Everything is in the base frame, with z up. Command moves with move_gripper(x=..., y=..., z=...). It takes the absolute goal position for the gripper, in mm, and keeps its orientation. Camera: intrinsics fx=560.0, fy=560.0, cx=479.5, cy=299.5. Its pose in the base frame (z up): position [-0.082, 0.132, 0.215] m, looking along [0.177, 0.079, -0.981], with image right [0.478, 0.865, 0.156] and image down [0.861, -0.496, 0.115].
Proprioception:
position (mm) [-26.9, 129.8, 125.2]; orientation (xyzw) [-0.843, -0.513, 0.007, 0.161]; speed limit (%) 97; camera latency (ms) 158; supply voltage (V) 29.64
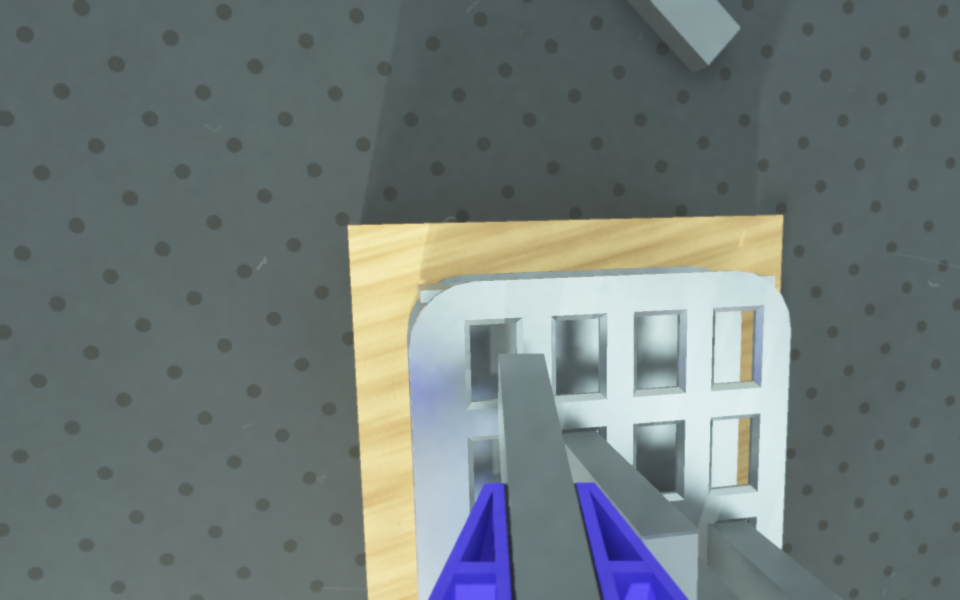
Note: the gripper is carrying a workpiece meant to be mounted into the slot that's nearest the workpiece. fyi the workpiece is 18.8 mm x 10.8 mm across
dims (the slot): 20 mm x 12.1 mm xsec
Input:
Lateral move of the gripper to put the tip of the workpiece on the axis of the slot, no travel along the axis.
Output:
move_gripper(x=-33.5, y=127.4, z=125.2)
